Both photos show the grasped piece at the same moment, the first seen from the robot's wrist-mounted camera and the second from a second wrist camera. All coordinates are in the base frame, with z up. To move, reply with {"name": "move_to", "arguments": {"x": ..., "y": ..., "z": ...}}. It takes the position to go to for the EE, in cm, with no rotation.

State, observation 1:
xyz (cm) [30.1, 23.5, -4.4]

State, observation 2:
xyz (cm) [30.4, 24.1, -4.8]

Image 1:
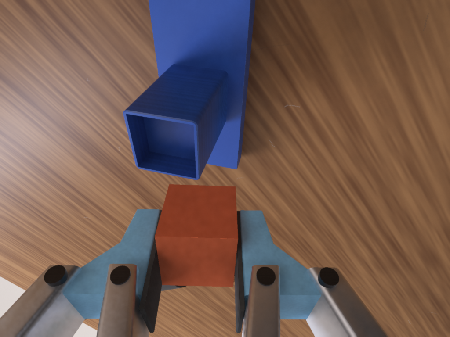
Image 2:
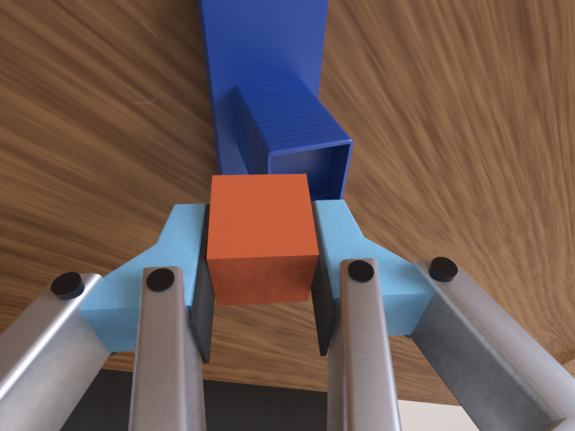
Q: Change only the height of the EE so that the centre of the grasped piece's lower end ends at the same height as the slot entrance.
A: {"name": "move_to", "arguments": {"x": 30.4, "y": 24.1, "z": -6.4}}
